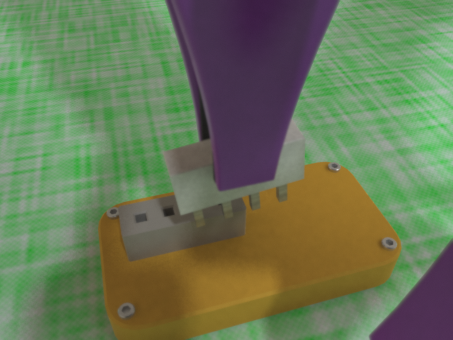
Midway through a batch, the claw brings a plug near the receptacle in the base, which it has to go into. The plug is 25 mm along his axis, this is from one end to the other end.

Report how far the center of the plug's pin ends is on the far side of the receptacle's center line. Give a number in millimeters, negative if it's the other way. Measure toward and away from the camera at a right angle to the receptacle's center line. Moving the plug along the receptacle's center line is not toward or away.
-4.7

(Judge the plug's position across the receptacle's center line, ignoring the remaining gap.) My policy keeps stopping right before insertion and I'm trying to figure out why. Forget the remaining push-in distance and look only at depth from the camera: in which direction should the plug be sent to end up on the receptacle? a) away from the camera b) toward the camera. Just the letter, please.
a

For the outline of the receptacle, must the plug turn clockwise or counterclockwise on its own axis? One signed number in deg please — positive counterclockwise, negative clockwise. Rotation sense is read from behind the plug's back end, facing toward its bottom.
0

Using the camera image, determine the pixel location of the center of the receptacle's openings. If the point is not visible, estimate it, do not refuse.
[182, 208]

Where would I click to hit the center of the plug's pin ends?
[241, 210]

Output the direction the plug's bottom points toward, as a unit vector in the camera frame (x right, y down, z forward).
[0.10, 0.70, 0.71]

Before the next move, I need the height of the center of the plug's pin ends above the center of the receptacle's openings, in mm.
3.0 mm

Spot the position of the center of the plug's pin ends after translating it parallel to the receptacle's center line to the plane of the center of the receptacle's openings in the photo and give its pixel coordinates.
[241, 217]
